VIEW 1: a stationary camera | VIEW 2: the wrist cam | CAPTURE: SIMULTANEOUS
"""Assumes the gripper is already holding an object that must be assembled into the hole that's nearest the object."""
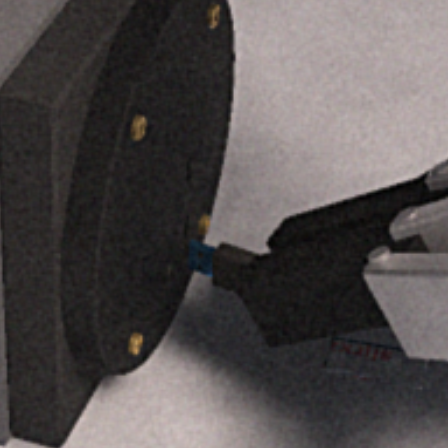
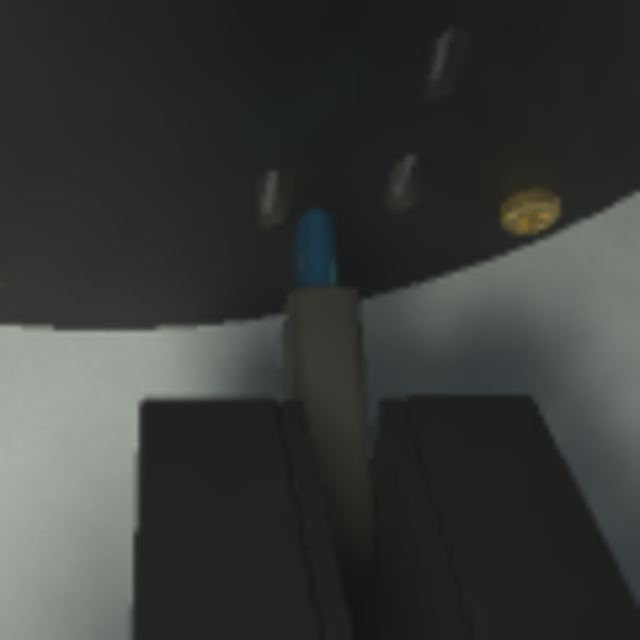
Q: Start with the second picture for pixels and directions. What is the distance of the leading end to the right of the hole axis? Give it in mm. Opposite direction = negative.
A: 2
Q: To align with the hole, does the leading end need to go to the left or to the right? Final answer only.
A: Left
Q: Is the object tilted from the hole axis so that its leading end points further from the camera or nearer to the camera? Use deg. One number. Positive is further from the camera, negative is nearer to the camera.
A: 2
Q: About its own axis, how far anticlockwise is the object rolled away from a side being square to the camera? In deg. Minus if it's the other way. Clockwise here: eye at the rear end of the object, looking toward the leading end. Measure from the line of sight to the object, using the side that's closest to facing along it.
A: -9
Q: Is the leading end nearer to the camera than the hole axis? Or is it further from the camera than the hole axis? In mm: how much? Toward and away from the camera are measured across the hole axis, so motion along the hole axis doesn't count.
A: 0 mm
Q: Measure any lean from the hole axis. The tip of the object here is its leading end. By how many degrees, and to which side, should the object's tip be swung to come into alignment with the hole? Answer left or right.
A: 8 degrees, left
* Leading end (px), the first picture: (189, 254)
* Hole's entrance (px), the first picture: (170, 258)
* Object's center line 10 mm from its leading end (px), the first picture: (228, 267)
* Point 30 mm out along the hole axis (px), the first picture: (293, 289)
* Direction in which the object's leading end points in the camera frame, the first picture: [-0.89, -0.32, 0.34]
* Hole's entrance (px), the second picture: (272, 199)
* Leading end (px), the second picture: (311, 234)
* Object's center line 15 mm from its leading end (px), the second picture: (323, 411)
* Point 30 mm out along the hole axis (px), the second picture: (349, 556)
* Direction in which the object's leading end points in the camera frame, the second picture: [0.00, -0.88, 0.48]
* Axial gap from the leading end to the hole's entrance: 4 mm
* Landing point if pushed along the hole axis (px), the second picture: (300, 190)
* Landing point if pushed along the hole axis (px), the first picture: (173, 250)
